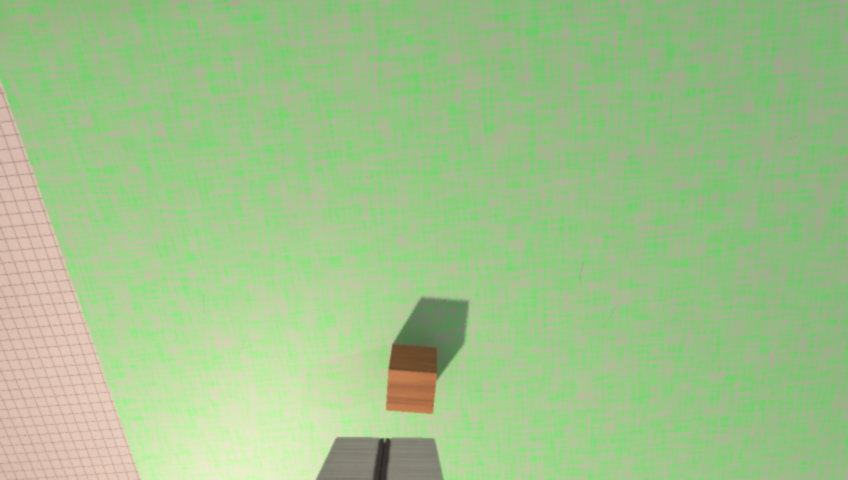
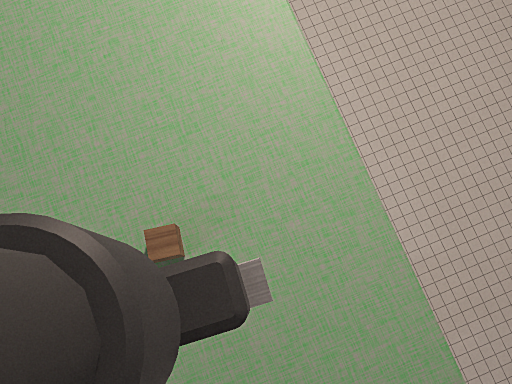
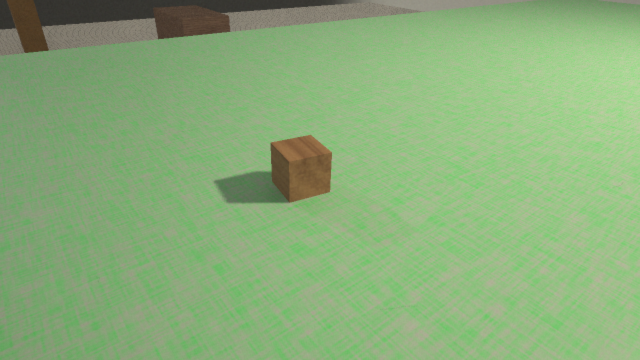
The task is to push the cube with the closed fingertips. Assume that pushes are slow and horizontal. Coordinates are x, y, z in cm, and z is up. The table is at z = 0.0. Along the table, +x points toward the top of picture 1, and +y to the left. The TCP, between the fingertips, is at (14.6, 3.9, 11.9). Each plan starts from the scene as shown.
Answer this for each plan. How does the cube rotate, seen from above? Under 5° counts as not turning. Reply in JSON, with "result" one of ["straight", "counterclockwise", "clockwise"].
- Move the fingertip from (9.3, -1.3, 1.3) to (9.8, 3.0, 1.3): {"result": "straight"}
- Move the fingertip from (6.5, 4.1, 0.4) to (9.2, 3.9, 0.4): {"result": "straight"}
